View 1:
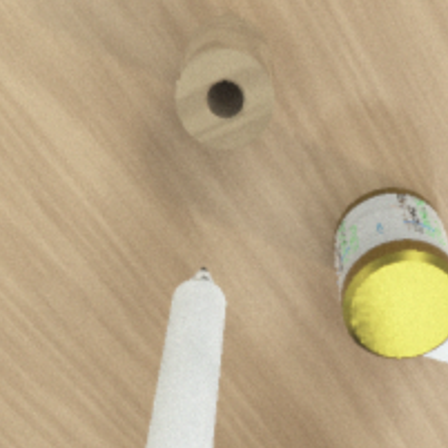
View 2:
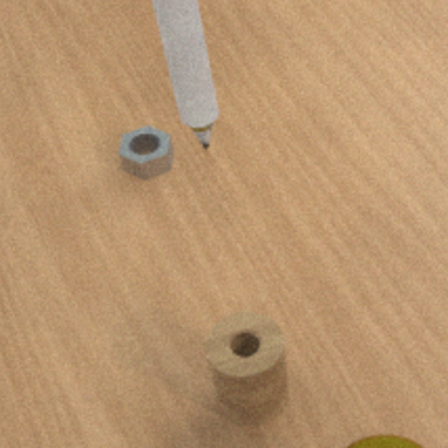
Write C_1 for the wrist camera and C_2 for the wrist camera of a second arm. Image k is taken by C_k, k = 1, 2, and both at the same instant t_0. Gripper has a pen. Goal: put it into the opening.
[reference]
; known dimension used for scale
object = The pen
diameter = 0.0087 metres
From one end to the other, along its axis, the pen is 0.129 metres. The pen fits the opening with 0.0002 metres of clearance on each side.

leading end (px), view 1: [203, 269]
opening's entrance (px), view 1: [225, 101]
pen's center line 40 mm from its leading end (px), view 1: [184, 411]
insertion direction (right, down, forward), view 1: [0.00, -0.62, 0.79]
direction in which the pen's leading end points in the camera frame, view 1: [0.02, -0.64, 0.76]
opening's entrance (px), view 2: [245, 343]
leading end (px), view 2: [206, 148]
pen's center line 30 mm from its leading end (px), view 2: [184, 48]
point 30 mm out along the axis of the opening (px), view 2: [235, 285]
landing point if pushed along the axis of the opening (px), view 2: [240, 346]
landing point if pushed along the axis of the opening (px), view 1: [220, 105]
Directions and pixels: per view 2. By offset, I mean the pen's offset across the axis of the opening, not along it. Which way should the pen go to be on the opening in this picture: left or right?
right
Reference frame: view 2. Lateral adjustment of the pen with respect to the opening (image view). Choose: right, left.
Right
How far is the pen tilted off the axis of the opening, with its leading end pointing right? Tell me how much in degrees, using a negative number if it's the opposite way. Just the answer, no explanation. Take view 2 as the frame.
+2
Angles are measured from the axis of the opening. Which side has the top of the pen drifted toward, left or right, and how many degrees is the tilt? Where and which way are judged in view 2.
Left, 2°
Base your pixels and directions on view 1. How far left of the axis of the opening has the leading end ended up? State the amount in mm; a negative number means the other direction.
+0.9
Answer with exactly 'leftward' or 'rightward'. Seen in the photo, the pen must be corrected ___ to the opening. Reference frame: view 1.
rightward
